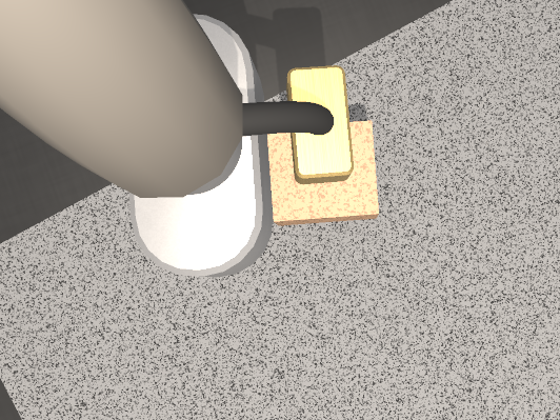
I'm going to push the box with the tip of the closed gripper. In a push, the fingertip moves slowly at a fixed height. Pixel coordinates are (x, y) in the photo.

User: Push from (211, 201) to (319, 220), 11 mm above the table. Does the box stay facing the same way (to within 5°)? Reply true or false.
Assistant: false

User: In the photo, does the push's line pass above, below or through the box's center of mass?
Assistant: Below it

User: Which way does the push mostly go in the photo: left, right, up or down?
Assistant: right
